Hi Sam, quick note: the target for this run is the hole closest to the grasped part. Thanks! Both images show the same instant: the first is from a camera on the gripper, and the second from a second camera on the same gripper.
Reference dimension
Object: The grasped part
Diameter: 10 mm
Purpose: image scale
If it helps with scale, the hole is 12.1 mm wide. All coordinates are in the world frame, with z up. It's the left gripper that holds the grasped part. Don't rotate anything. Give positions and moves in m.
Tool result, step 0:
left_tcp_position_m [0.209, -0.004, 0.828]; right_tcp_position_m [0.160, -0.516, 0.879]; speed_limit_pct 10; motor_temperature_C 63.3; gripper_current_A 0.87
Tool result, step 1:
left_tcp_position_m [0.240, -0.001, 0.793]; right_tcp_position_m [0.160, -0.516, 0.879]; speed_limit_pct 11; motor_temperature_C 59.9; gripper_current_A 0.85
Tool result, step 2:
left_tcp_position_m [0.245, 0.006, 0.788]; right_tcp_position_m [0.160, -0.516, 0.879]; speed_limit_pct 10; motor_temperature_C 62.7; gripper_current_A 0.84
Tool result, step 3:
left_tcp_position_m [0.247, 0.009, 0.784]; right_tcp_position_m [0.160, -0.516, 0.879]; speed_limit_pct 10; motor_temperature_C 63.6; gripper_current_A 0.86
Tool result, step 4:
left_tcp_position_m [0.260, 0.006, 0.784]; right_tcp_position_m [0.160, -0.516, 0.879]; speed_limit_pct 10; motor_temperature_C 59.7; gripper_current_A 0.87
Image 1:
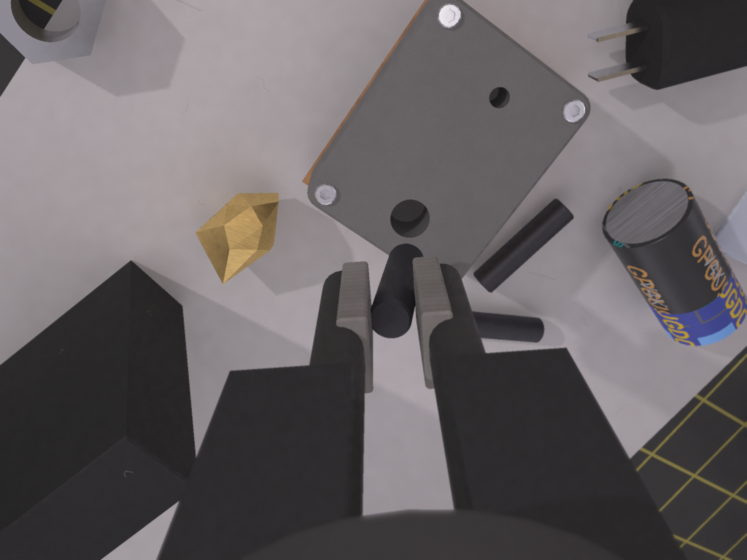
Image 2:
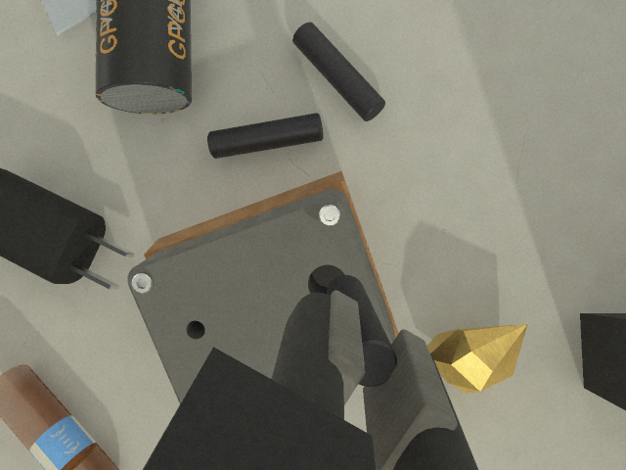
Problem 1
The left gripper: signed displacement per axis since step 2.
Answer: [0.015, 0.000, -0.004]
